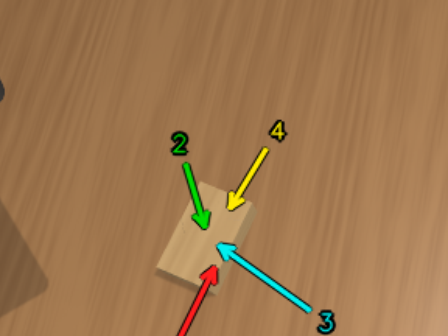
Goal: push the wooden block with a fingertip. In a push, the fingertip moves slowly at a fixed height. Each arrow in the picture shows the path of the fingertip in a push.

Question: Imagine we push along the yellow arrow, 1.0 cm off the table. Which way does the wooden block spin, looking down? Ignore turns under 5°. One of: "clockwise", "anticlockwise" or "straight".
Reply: straight
